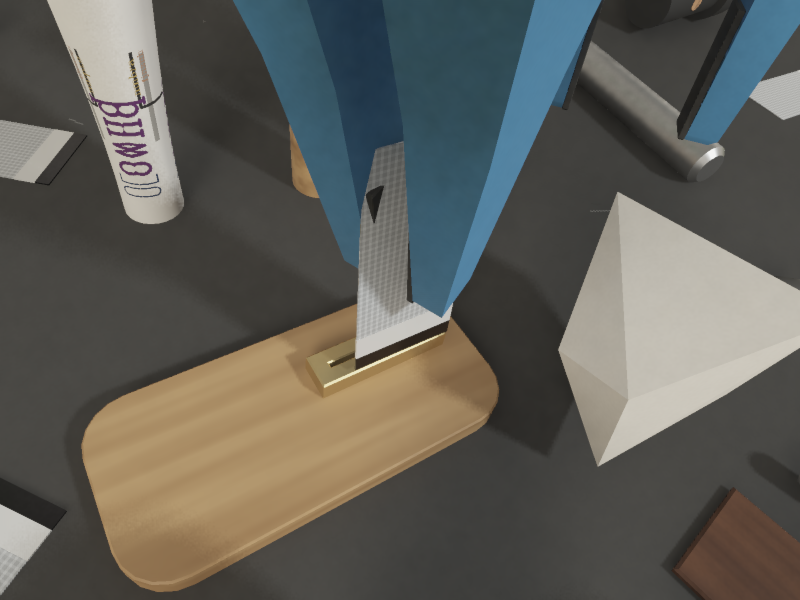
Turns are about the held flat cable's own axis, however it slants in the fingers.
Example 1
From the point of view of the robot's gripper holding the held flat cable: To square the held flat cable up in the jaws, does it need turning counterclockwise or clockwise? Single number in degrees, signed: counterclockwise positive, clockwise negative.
26
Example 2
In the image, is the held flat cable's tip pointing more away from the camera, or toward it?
away
